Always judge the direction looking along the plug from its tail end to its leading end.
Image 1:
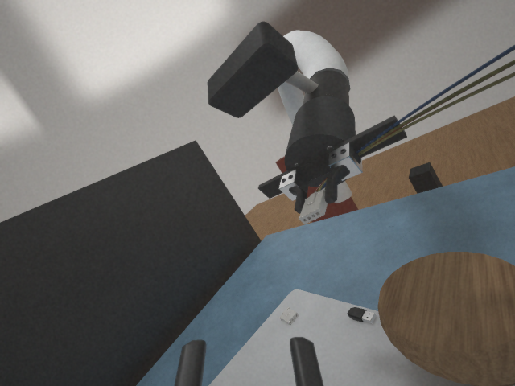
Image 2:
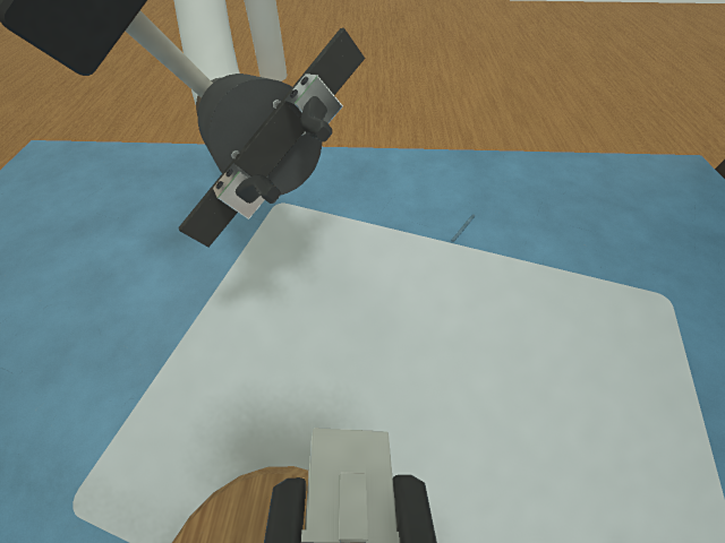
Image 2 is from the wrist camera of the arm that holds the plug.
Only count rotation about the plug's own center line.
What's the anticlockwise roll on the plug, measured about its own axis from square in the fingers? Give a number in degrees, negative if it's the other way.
-8
